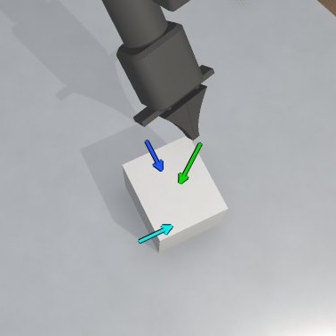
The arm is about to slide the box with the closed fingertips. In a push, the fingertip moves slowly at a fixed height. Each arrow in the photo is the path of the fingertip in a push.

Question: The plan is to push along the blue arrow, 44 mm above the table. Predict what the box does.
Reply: It slides along with almost no turn.
